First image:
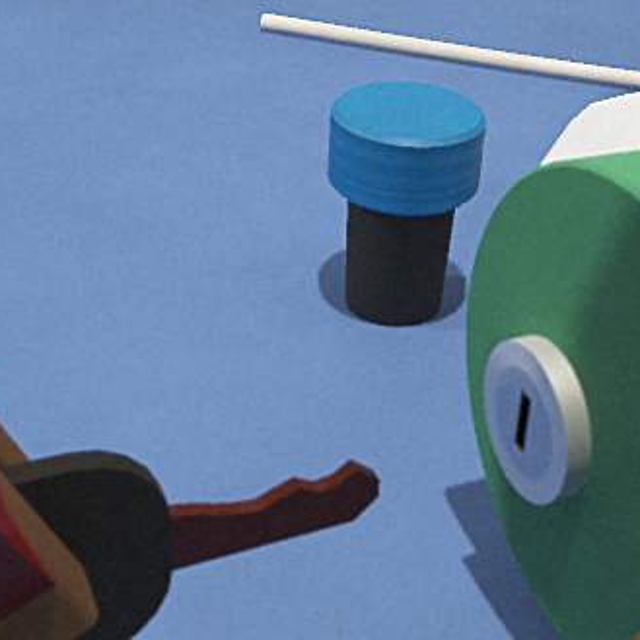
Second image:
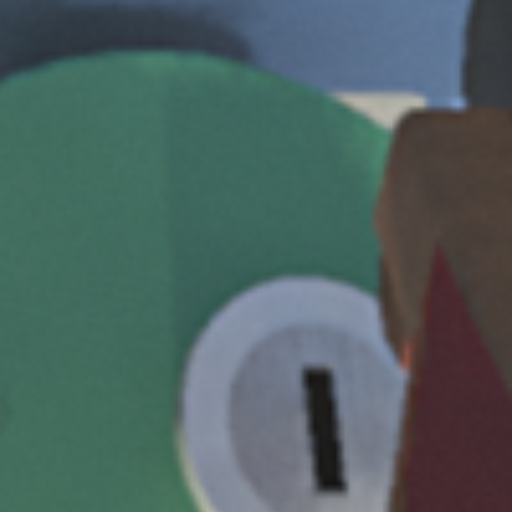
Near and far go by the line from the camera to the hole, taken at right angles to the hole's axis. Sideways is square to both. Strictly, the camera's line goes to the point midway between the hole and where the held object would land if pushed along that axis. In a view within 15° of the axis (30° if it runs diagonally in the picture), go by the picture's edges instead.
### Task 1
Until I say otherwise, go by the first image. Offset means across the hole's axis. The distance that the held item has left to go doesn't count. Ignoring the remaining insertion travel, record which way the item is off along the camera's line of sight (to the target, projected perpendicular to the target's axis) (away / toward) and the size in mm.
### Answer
Away, 3.6 mm

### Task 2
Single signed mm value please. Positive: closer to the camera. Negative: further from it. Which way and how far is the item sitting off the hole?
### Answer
-3.6

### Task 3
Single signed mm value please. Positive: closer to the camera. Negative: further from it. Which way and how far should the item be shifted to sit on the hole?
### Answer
3.6

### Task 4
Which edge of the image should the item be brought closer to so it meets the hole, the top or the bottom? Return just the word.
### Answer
top

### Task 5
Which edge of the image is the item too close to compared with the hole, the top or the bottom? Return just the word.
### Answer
bottom
